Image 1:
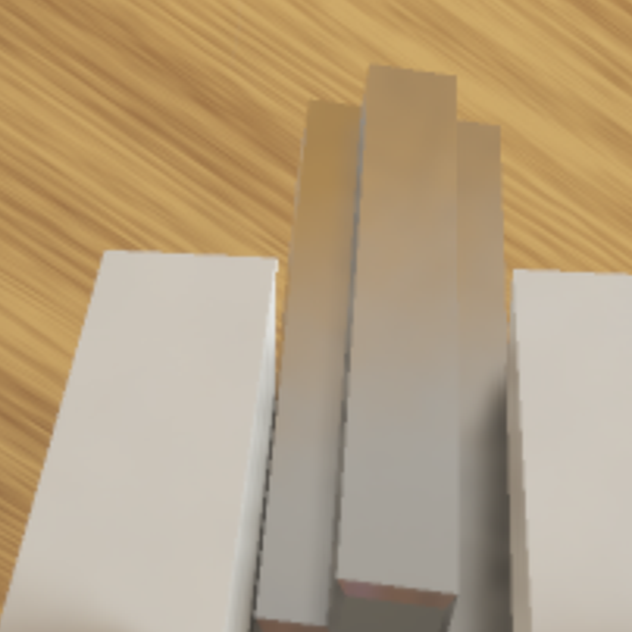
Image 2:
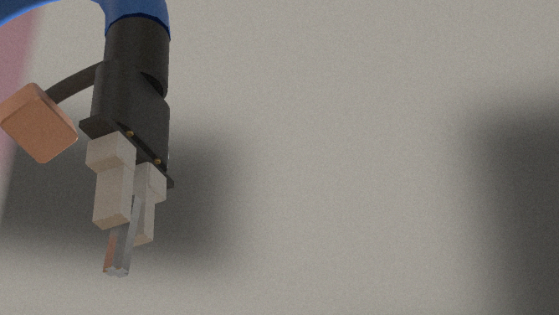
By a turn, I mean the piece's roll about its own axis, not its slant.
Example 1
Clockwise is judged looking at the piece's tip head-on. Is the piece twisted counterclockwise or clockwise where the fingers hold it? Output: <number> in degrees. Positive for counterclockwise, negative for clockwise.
7
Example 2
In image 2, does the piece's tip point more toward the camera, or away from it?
toward
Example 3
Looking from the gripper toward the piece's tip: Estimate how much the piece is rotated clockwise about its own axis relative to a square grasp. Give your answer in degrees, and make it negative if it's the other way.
7
